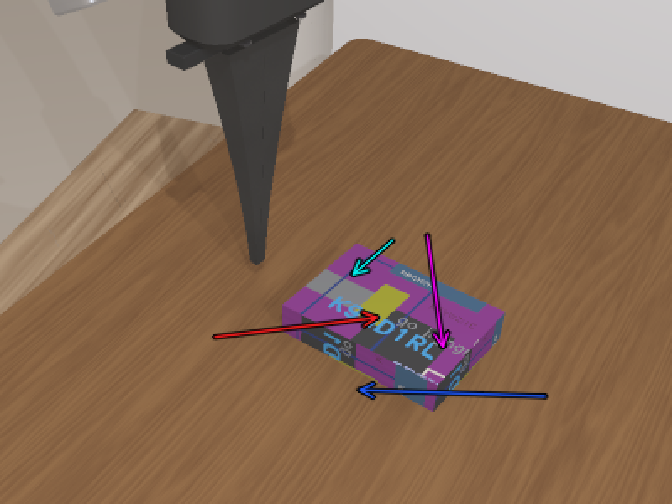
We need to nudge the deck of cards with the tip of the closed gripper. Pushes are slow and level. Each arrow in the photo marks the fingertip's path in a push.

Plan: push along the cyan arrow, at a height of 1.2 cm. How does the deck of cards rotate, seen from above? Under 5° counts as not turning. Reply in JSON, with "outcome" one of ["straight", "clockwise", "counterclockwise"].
{"outcome": "counterclockwise"}
